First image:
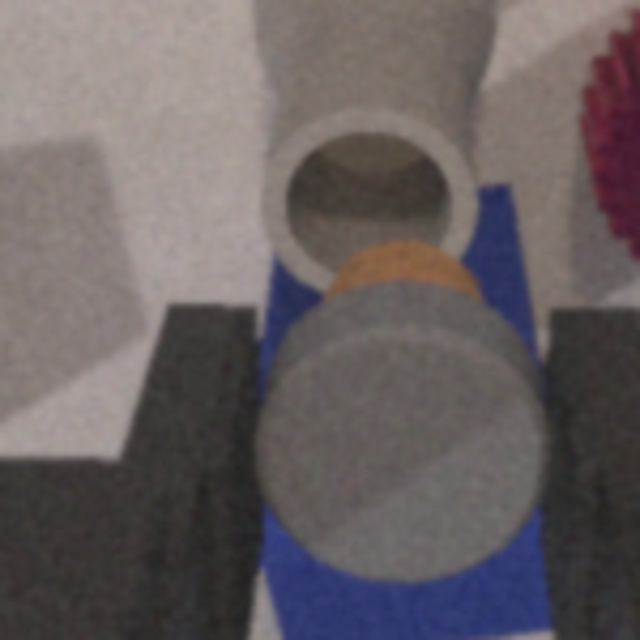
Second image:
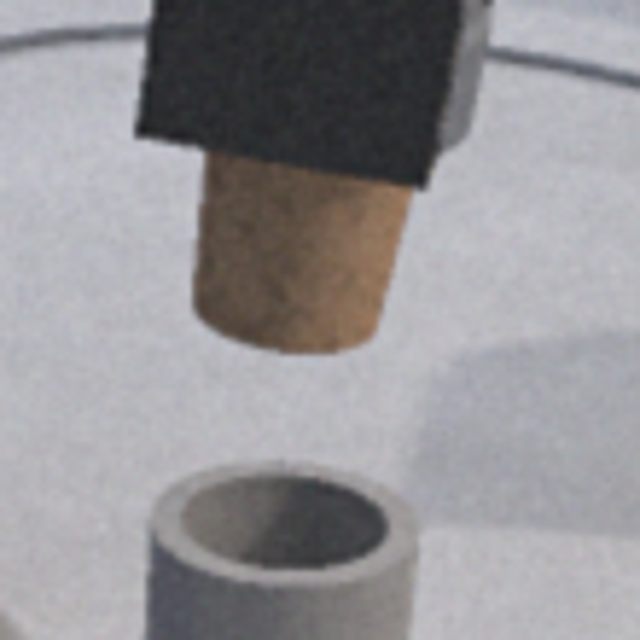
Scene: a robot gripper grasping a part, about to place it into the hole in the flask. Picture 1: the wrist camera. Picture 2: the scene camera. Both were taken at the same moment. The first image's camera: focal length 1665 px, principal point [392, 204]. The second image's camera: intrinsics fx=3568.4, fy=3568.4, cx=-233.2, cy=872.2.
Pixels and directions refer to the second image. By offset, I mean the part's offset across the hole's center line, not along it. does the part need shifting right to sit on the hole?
yes
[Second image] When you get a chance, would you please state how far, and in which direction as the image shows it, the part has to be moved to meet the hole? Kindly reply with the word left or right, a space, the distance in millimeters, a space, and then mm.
right 1.3 mm
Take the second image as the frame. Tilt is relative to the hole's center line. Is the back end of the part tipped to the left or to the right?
right
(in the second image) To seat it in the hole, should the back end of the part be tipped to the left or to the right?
left
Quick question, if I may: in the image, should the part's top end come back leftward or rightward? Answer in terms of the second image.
It should come back 5° leftward.
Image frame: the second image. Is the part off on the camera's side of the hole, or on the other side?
the camera's side
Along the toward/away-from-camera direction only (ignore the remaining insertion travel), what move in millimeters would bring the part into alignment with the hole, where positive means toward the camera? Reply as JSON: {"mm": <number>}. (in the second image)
{"mm": -3.7}
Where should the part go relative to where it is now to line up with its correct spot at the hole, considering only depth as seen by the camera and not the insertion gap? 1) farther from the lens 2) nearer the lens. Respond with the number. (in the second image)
1
